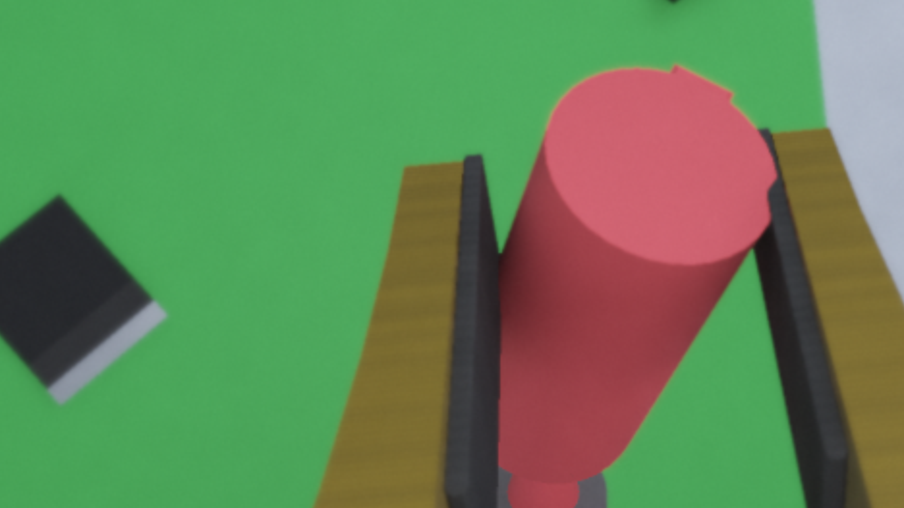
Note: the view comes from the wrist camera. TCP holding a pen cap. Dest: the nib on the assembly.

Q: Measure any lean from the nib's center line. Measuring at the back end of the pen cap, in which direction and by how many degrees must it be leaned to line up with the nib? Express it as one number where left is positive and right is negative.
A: +11°
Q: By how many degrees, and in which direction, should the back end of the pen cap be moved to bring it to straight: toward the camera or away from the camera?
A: 13°, away from the camera
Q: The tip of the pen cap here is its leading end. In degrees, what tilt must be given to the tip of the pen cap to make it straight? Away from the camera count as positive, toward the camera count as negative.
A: -13°
